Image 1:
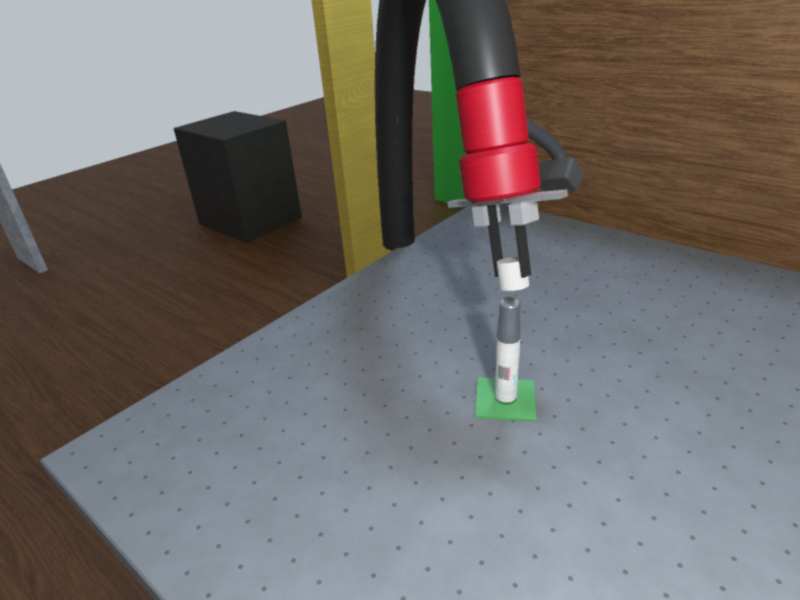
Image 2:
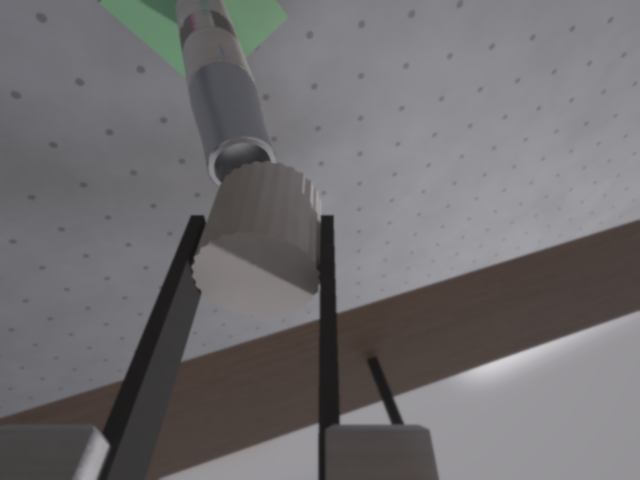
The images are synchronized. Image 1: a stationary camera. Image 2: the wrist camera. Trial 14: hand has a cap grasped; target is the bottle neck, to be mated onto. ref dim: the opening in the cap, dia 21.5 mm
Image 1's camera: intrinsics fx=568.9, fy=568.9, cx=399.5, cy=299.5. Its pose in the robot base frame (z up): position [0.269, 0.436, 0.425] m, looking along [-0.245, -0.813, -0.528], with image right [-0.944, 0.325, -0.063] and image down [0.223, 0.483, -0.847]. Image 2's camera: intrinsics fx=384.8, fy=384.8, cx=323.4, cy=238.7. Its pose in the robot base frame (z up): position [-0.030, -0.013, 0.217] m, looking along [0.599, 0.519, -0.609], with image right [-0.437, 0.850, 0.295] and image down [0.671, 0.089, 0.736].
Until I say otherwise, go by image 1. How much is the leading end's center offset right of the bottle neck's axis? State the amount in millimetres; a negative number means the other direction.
4
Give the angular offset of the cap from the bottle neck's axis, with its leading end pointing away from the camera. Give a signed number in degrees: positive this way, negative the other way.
-16
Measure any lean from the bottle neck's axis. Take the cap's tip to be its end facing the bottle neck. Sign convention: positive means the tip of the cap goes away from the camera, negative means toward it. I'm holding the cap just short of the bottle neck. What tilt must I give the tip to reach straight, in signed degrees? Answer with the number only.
16
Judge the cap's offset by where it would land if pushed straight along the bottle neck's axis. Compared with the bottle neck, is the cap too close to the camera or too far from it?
Too close
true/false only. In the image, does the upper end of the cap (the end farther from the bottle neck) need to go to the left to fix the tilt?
false
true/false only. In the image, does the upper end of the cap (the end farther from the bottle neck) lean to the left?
true
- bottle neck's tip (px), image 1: (510, 301)
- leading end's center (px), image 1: (514, 286)
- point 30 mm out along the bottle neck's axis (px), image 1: (511, 274)
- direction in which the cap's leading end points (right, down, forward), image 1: [0.17, 0.96, 0.24]
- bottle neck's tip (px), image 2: (243, 167)
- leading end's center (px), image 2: (269, 206)
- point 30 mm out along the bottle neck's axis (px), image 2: (263, 243)
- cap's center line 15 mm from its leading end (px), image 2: (262, 245)
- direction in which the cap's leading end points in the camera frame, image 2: [0.00, -0.67, 0.74]
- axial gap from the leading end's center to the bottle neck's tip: 18 mm
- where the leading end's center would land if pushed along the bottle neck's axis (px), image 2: (256, 163)
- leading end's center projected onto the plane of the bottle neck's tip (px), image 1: (513, 302)
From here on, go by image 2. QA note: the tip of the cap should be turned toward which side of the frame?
Left
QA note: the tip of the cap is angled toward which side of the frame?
Right
